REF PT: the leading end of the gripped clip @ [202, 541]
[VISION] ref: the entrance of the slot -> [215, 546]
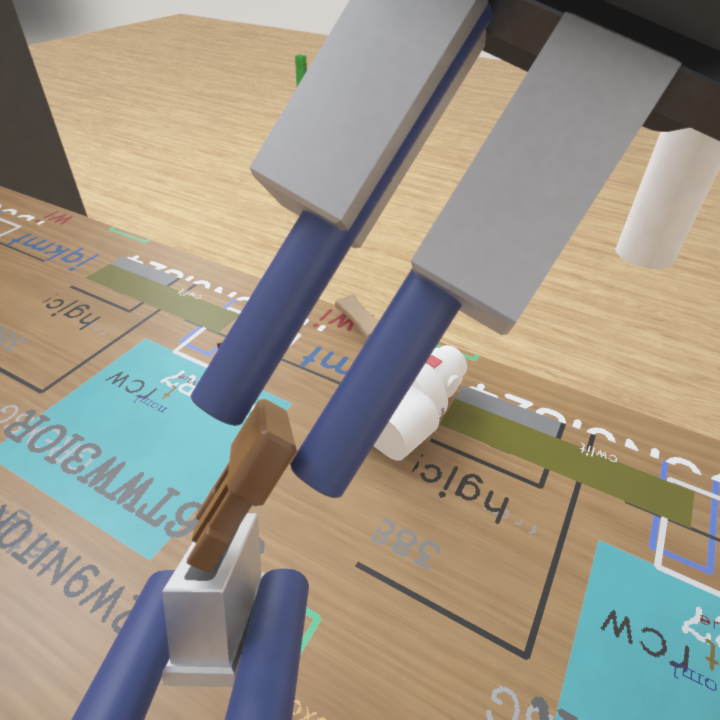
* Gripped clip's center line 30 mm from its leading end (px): [272, 428]
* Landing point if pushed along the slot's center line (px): [204, 567]
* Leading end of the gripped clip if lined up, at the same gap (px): [213, 522]
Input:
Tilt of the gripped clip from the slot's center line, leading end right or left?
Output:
Left
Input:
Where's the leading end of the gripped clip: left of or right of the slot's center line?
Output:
Left
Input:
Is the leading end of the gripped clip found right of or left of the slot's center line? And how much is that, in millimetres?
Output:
Left, 3 mm
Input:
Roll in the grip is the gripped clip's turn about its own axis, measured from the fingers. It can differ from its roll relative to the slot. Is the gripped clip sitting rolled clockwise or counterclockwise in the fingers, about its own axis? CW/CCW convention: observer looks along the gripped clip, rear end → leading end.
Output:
Counterclockwise
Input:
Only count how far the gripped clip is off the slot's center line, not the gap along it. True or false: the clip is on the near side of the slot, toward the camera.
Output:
True
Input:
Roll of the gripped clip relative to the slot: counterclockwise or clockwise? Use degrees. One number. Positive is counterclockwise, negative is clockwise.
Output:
13
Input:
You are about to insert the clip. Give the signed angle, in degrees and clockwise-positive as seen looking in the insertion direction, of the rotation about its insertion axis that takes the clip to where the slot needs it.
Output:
+13°
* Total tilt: 34°
